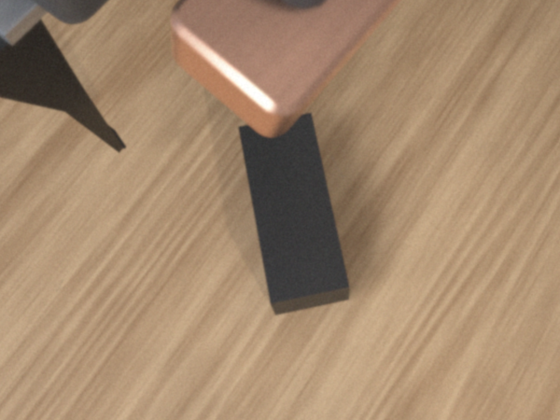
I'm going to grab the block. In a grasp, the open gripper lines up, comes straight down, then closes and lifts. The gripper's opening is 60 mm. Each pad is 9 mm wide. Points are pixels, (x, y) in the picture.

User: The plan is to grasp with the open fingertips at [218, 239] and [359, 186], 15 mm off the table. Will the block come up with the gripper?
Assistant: Yes
